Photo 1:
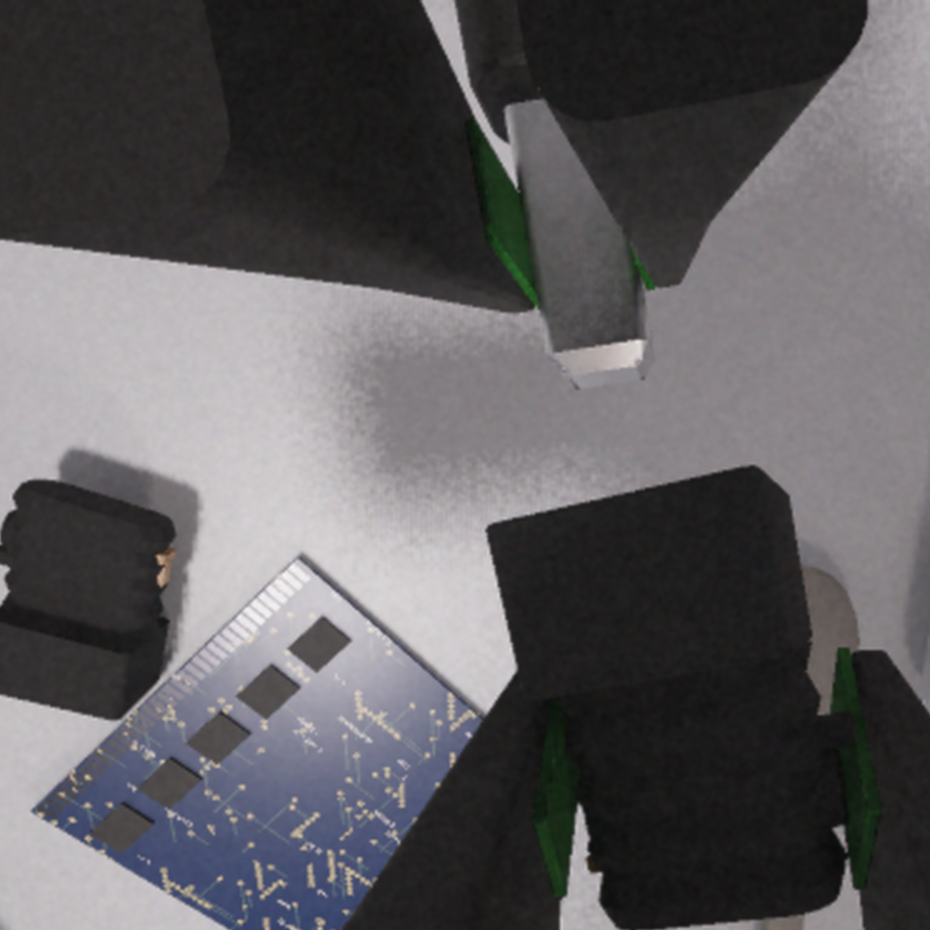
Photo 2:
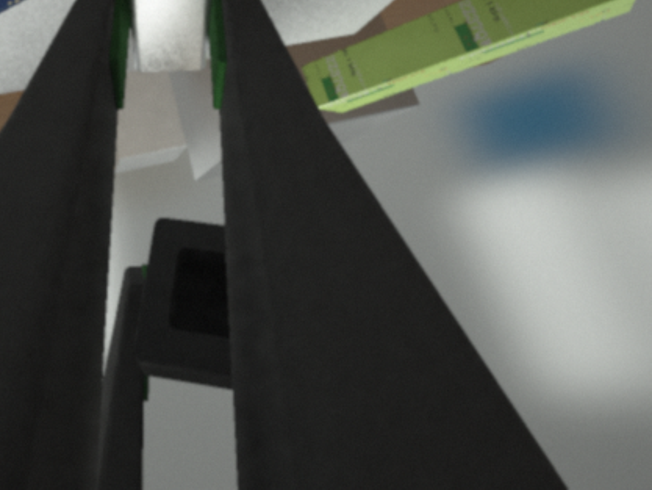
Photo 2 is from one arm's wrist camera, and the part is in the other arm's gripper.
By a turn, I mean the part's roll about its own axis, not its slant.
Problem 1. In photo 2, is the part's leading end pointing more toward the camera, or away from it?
toward
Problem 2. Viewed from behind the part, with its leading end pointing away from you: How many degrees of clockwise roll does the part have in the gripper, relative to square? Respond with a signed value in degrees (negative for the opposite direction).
-12
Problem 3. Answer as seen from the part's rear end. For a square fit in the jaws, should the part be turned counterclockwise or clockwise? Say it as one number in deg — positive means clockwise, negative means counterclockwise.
12
